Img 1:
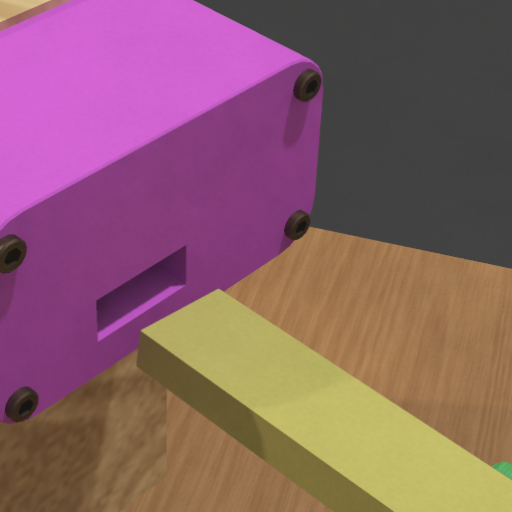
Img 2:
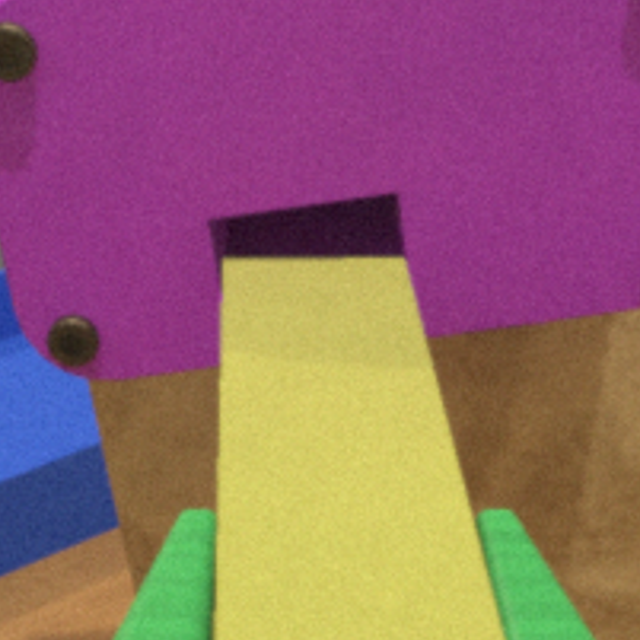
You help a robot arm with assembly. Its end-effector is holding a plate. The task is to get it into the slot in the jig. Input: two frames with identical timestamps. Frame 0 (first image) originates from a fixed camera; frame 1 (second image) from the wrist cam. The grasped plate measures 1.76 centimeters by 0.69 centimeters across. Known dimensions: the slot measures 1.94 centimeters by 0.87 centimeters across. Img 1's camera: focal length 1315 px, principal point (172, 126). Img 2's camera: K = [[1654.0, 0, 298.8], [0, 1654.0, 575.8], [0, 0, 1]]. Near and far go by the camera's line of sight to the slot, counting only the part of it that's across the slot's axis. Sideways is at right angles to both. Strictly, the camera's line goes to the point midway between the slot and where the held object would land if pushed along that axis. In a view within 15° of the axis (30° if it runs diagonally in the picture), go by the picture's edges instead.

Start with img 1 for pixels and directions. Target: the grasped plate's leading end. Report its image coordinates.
(177, 326)
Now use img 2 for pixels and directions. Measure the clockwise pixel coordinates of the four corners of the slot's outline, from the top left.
(207, 219), (398, 191), (408, 274), (221, 300)
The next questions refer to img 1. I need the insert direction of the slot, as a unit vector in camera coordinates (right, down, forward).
[-0.69, -0.41, 0.59]
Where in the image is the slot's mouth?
(142, 292)
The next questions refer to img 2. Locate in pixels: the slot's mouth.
(308, 247)
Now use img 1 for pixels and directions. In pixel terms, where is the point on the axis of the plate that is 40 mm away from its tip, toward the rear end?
(380, 466)
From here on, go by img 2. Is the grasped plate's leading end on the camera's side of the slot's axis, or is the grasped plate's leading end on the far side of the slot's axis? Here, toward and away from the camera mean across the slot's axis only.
far side
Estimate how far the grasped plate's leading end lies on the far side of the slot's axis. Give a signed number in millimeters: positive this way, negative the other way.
1.9
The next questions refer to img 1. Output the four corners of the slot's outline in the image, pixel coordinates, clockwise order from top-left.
(96, 300), (186, 244), (185, 285), (97, 341)
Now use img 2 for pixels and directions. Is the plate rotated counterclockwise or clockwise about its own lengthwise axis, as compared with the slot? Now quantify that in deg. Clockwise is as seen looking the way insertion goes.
clockwise, 8°
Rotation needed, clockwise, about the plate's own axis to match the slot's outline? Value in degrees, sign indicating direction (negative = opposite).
-8
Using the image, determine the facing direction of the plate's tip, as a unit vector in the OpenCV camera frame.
[-0.03, -0.50, 0.87]
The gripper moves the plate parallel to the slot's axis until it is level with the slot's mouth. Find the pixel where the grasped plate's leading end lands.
(312, 264)
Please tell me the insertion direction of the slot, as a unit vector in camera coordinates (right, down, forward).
[-0.01, -0.50, 0.86]
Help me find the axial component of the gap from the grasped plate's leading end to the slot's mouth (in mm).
7.9 mm
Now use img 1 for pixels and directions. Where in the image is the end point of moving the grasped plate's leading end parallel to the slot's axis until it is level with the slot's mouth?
(143, 301)
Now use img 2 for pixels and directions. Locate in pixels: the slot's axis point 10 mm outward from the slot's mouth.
(310, 281)
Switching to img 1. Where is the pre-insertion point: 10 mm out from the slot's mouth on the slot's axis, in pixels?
(186, 323)
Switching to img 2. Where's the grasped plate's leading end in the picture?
(313, 292)
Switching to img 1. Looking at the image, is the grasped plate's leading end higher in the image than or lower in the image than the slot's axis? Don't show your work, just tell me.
lower
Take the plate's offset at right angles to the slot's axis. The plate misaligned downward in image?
Yes
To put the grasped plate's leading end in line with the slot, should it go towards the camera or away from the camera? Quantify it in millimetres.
towards, 1.6 mm
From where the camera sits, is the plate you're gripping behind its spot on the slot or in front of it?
Behind
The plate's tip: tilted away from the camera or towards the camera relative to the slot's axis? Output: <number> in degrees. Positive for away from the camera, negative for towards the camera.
-1
